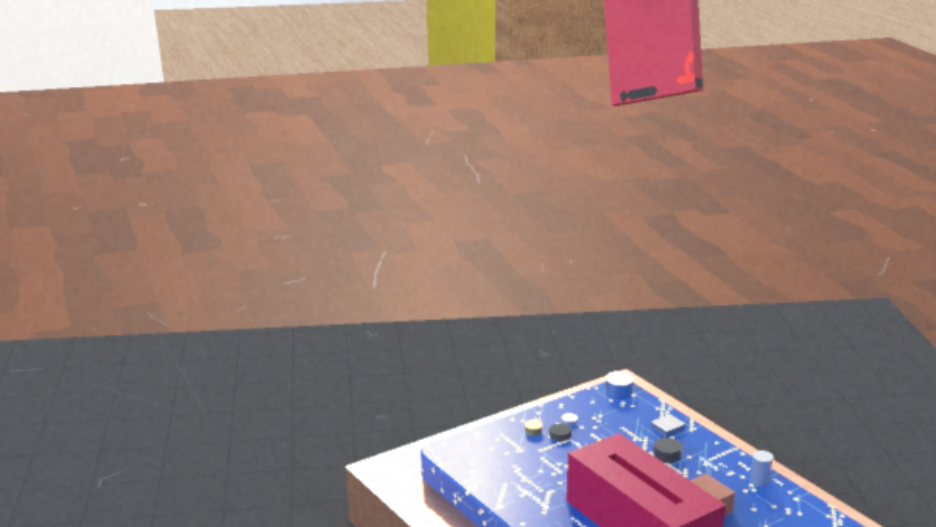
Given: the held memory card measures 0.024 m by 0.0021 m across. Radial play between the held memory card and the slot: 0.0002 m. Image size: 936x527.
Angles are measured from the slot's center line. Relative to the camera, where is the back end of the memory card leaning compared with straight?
Away from the camera
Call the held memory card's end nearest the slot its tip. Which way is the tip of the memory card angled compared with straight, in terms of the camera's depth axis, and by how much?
Toward the camera, 21°
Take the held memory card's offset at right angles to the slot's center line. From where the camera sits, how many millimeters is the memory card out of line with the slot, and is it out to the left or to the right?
3.6 mm, to the left
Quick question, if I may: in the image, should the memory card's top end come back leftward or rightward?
It should come back 8° rightward.
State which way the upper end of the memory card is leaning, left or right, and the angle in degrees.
Left, 8 degrees
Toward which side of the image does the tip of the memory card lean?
Right
